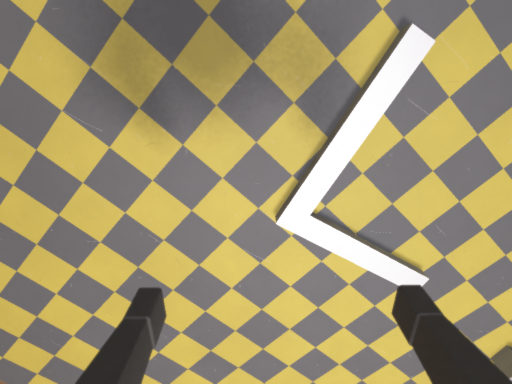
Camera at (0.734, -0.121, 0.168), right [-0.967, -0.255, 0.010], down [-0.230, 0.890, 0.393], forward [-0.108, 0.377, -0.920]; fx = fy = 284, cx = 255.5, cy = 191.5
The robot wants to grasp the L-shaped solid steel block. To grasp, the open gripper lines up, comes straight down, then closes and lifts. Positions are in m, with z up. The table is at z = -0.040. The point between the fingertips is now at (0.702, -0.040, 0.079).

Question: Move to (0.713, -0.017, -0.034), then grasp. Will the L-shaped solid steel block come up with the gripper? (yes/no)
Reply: no

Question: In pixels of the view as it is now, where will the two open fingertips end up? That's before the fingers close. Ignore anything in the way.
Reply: (186, 215) and (303, 213)
